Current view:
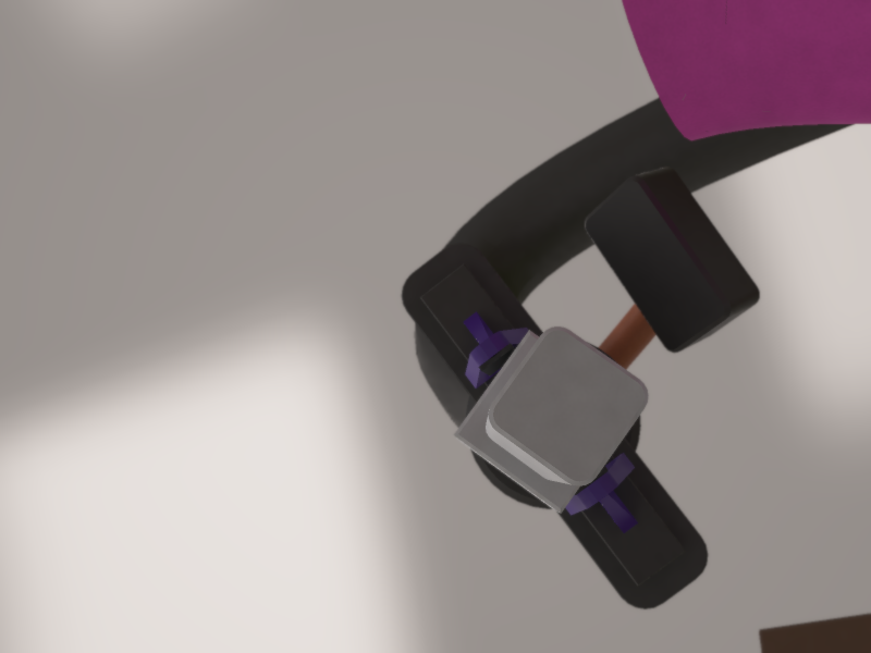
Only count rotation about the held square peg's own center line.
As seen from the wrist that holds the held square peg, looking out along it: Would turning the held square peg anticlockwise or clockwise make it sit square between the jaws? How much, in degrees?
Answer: anticlockwise, 17°
